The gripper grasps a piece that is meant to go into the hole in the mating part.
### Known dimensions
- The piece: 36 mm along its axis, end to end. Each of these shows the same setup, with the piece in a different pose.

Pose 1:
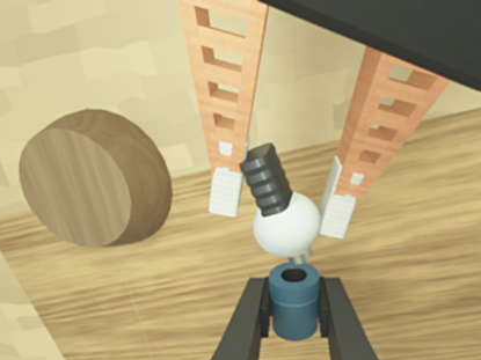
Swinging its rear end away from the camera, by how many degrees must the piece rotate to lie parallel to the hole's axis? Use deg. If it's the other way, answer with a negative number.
+1
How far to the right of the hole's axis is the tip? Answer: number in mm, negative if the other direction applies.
+2.5
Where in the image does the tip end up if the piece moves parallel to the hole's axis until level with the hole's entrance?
(301, 277)

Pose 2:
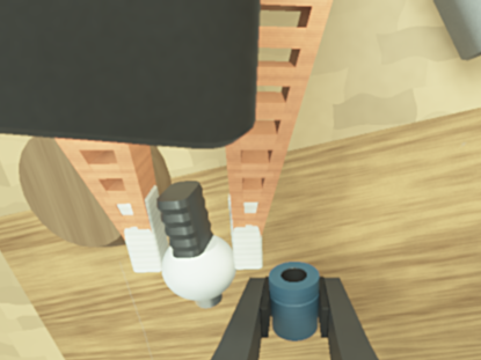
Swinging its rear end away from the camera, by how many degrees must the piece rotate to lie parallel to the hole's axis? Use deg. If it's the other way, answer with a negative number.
0
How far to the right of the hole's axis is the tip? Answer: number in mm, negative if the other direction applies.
-28.1
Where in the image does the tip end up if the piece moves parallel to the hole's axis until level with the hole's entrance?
(209, 300)

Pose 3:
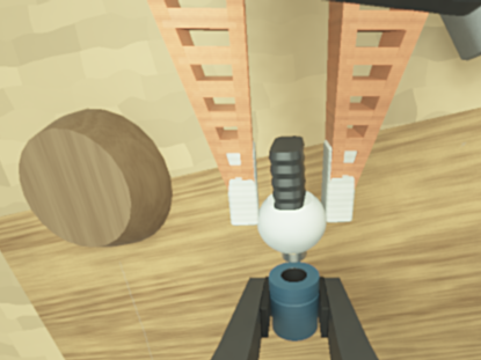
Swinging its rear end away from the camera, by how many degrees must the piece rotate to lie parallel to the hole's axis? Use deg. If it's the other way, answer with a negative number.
+3
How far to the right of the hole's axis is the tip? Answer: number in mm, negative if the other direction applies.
+0.2
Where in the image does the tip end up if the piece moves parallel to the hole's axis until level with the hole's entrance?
(294, 277)

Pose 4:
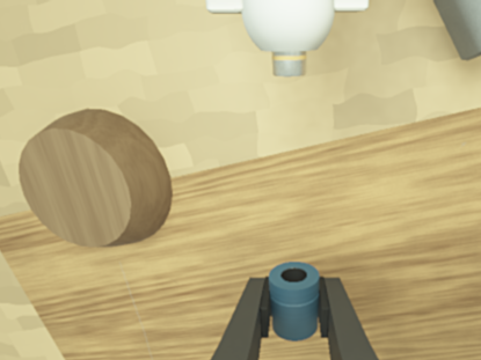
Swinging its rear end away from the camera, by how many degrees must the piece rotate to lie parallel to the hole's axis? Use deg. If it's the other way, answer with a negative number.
0
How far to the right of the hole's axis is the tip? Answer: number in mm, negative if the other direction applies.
0.0
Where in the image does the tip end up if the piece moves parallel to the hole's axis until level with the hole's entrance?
(294, 274)

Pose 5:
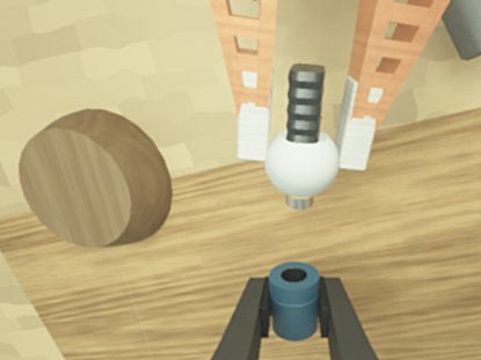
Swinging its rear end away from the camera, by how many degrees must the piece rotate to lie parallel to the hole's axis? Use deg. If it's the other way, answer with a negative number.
+3
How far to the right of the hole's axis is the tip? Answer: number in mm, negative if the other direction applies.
+2.1
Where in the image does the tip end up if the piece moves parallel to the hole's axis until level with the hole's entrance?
(299, 274)

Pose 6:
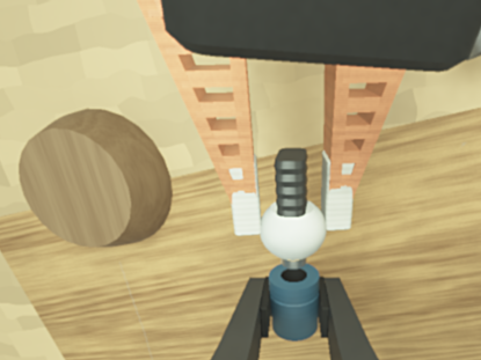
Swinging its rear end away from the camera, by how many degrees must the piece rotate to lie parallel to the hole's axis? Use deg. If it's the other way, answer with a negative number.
0
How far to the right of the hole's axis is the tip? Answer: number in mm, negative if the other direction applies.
0.0
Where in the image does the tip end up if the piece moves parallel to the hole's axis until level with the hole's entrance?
(294, 274)
